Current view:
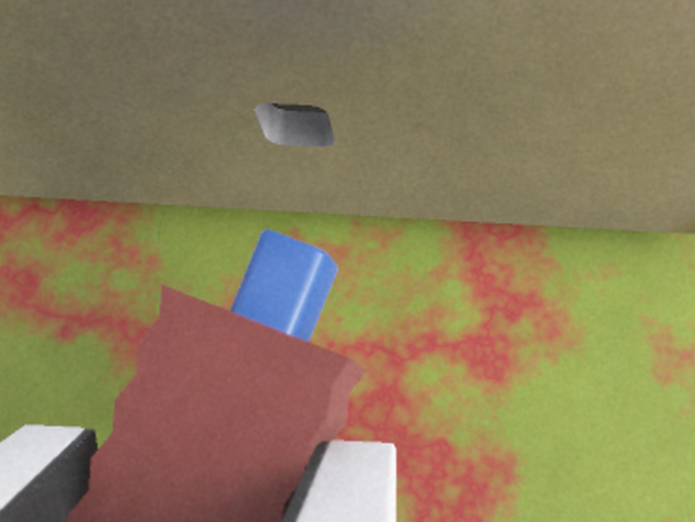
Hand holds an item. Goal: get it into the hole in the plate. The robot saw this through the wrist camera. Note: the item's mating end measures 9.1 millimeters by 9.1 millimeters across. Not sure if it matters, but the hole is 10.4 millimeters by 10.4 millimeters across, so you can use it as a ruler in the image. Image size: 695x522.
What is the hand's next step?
Swing the item's back end 15° to the right and 14° toward the viewer, pivoting on its tip. Shift the item 3 mm to the left and 8 mm away from the viewer. Then push it straight in.

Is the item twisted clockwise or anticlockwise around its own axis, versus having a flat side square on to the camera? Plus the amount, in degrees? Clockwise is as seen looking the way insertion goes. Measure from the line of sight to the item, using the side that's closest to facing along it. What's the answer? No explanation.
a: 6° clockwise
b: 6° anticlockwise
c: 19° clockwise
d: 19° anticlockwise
d

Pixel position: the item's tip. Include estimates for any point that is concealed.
(302, 248)

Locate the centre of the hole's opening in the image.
(295, 126)

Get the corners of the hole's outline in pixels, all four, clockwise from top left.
(251, 102), (326, 106), (337, 147), (268, 144)

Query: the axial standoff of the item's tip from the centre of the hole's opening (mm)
22

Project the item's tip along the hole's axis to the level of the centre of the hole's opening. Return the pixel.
(319, 97)
